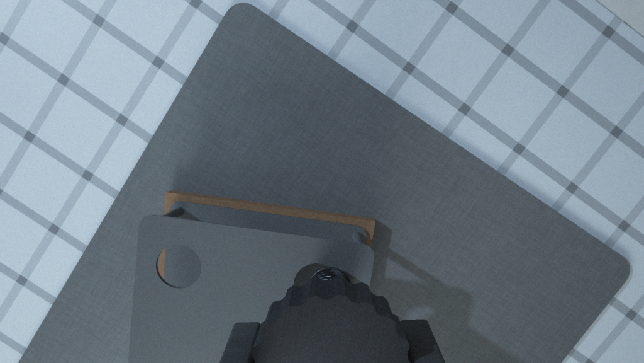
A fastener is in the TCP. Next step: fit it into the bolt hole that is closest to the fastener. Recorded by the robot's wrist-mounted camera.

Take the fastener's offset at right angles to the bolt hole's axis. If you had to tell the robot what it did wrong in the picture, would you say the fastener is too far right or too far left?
I'd say it's too far right.
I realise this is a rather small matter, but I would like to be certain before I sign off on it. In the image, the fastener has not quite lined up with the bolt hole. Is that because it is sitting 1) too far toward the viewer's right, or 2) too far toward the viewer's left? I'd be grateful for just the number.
1
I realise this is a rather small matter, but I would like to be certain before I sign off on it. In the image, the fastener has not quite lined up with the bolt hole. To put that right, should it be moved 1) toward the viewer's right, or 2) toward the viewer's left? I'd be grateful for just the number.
2
